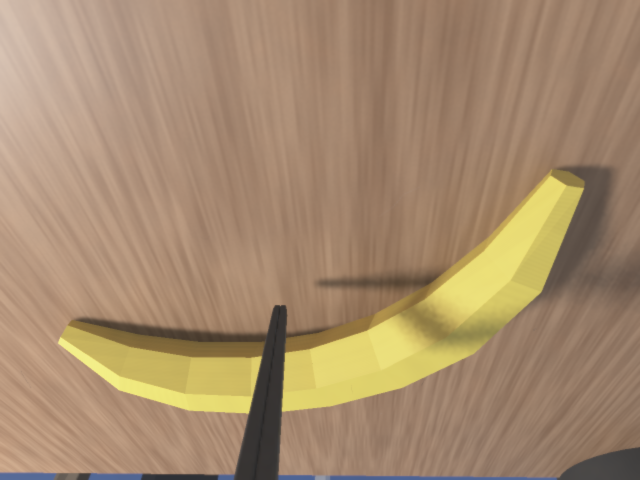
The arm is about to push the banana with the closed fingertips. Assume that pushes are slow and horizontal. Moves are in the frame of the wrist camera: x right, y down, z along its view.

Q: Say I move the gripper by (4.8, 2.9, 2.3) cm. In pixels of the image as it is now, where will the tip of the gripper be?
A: (405, 370)

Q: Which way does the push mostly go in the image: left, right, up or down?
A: right

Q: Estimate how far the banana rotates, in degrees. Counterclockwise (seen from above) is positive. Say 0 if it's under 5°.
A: -17

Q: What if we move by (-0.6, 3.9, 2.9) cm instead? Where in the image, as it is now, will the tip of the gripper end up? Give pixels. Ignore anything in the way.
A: (273, 388)
